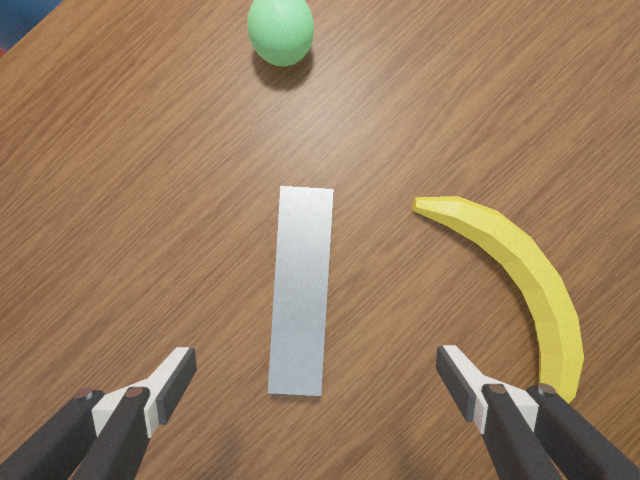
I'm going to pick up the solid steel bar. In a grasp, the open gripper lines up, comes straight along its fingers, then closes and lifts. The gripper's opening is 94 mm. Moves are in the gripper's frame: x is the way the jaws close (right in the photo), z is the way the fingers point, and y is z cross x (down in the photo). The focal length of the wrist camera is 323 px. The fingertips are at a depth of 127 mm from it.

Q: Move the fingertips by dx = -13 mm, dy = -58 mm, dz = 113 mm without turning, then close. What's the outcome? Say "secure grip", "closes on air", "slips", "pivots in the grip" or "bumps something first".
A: closes on air

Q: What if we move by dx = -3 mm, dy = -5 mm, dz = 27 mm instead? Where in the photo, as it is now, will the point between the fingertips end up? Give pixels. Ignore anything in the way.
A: (309, 314)

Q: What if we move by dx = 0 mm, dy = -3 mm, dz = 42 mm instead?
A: (316, 304)
